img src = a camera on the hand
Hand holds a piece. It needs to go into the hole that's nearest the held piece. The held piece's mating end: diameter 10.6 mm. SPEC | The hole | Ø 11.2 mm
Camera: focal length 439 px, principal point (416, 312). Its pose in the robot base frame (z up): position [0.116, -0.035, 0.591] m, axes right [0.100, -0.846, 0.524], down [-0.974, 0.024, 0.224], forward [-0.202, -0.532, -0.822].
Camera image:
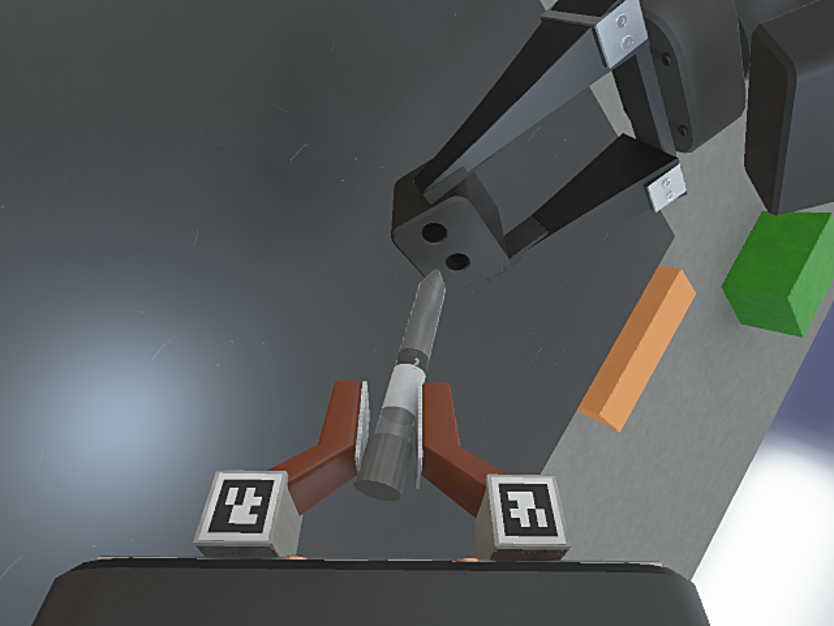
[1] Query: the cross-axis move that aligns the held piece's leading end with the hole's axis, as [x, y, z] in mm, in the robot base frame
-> [-3.5, -1.4, -2.1]

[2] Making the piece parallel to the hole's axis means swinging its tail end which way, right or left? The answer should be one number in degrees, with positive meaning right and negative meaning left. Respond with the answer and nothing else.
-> +11.8

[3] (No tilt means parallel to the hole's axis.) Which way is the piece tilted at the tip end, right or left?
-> Right

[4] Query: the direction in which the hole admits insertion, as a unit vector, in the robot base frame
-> [0.59, -0.37, -0.71]

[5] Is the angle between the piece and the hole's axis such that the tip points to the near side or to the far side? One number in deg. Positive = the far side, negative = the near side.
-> +1.5

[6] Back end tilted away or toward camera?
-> toward

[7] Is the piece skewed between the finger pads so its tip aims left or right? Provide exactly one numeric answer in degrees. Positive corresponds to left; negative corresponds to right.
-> -11.9

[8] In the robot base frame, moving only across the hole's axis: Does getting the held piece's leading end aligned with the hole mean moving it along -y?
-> Yes

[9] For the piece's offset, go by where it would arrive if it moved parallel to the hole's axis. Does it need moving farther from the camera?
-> Yes.

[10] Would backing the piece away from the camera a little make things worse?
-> No

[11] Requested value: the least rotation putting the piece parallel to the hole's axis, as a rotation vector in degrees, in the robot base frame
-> [10, 4, 6]

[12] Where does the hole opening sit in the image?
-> (433, 234)

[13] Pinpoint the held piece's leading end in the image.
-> (436, 271)

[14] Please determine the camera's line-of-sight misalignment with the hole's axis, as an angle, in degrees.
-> 38.1 degrees

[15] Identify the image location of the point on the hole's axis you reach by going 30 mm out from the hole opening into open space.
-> (435, 280)

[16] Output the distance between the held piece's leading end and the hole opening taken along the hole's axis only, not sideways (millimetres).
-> 30 mm

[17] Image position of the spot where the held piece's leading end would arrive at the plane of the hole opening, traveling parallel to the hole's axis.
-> (434, 226)
